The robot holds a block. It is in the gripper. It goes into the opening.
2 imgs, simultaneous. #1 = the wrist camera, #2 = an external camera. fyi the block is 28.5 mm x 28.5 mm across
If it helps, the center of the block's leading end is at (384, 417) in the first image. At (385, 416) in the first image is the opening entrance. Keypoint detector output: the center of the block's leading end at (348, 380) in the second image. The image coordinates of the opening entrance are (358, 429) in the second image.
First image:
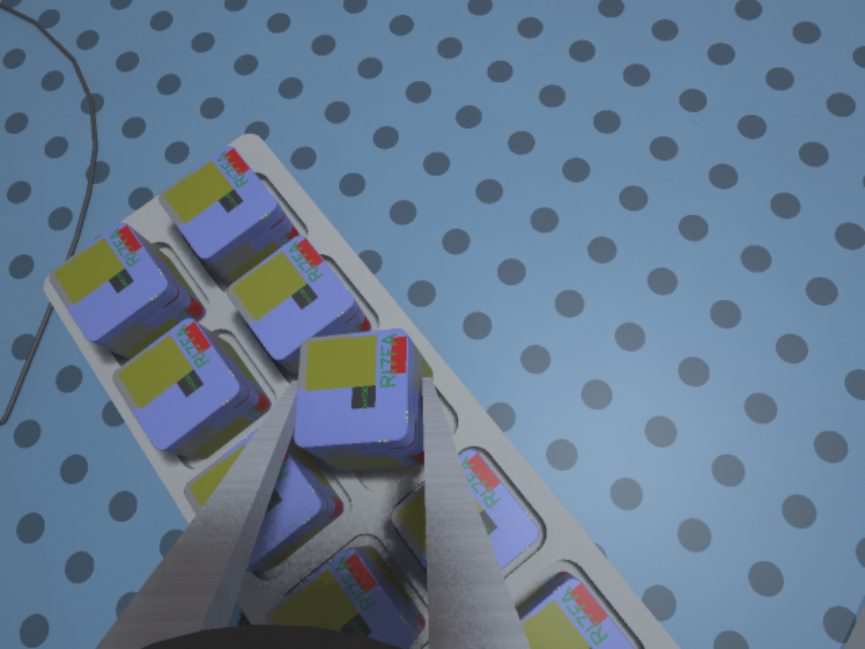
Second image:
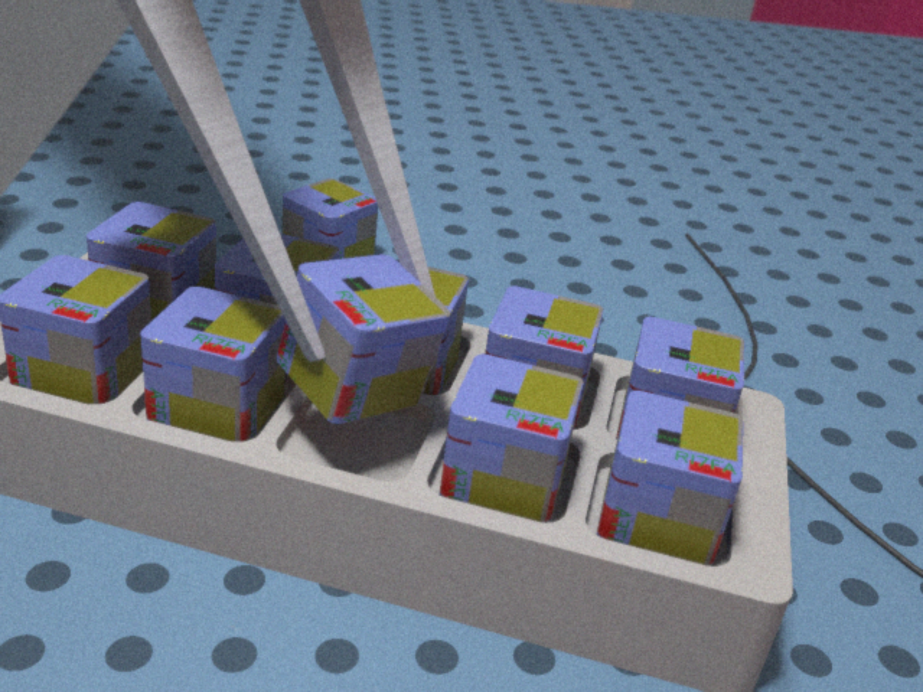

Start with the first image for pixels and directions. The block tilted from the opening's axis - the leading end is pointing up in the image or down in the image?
down

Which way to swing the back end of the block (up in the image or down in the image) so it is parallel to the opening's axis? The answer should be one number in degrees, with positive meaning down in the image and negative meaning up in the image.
+7

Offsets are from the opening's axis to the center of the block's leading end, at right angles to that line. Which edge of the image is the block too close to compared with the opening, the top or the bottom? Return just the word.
bottom

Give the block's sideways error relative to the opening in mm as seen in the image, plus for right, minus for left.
+2.4 mm

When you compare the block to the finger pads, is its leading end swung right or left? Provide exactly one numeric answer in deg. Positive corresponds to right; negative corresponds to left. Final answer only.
+14

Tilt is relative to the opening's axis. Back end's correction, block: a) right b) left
a

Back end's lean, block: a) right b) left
b
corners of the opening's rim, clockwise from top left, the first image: (305, 407), (396, 337), (466, 424), (373, 500)
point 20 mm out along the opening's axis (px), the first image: (373, 404)
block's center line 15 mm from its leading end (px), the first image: (367, 401)
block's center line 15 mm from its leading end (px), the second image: (362, 332)
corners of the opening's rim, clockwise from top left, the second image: (320, 378), (440, 408), (402, 486), (268, 451)
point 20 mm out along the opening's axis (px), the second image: (363, 365)
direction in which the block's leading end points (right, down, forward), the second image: [-0.29, 0.80, 0.52]
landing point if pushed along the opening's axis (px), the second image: (345, 426)
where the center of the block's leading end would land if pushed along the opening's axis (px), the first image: (392, 424)

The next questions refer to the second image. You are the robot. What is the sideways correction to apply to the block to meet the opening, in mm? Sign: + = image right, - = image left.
+3.4 mm
